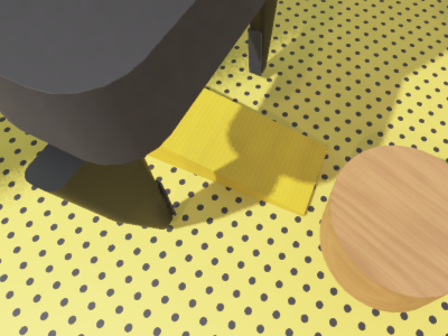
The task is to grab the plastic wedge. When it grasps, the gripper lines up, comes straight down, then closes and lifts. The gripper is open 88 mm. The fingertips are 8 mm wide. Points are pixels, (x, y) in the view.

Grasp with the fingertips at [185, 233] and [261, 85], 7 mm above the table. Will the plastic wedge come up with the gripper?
Yes
